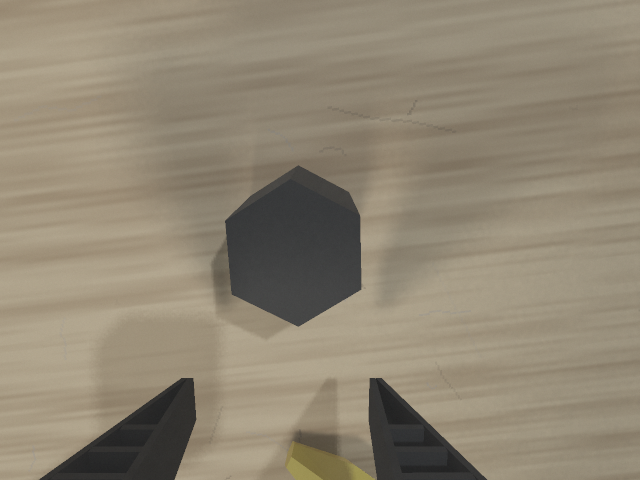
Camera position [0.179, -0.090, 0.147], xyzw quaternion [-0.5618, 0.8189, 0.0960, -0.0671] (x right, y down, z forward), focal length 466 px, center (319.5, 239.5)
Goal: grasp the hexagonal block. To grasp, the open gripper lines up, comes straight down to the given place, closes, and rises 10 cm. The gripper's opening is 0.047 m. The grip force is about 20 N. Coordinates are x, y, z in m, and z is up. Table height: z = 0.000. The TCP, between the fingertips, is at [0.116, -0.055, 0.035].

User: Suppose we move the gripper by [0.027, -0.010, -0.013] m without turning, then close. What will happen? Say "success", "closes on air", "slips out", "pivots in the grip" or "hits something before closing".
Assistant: success
